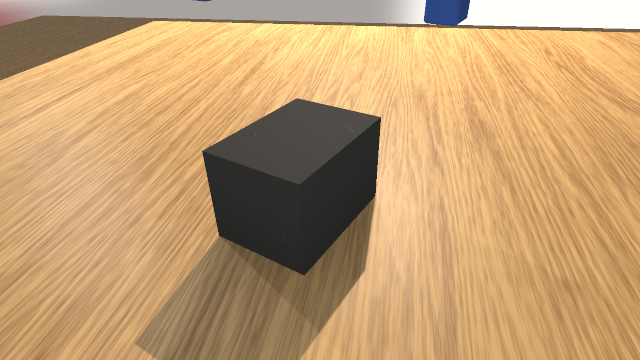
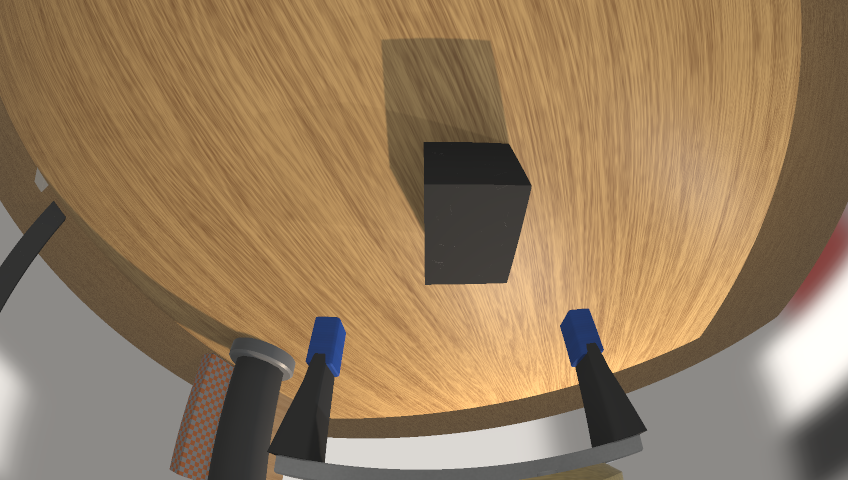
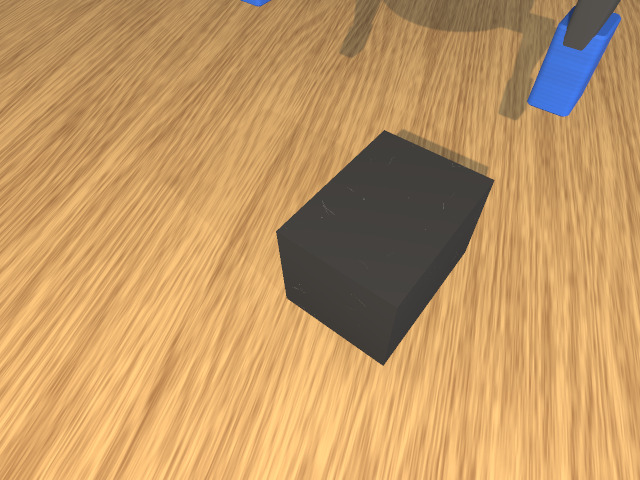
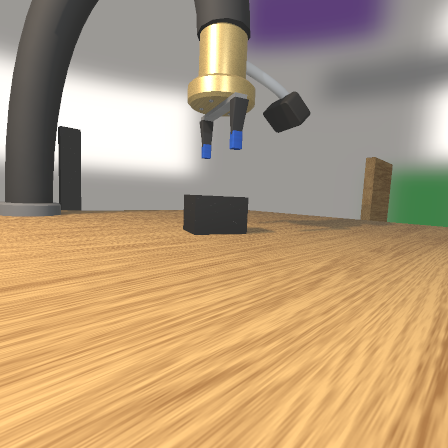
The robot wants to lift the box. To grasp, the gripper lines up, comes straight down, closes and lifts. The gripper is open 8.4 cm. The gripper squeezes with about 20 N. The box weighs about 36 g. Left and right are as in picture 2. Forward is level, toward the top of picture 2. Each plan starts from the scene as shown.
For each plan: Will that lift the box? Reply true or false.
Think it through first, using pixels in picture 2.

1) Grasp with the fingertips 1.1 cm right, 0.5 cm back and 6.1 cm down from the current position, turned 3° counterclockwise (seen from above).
Open fingertips: (388, 233) and (546, 224)
Their height above the table: 3.7 cm
Way in: clear.
The fingers overlap it by 0.8 cm from their tips.
Width at the pads: 4.8 cm
Once gripped, the pads press on it head-on.
Weight: about 36 g
Center of mass: (467, 214), 0.2 cm horizontally from the middle of where it's gripped
The pads can hold that.
Answer: true

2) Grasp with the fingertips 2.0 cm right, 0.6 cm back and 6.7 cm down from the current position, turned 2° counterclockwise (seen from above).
Open fingertips: (404, 225) and (555, 219)
Their height above the table: 3.1 cm
Way in: clear.
The fingers overlap it by 1.4 cm from their tips.
Width at the pads: 4.8 cm
Once gripped, the pads press on it head-on.
Weight: about 36 g
Center of mass: (467, 214), 0.1 cm horizontally from the middle of where it's gripped
The pads can hold that.
Answer: true
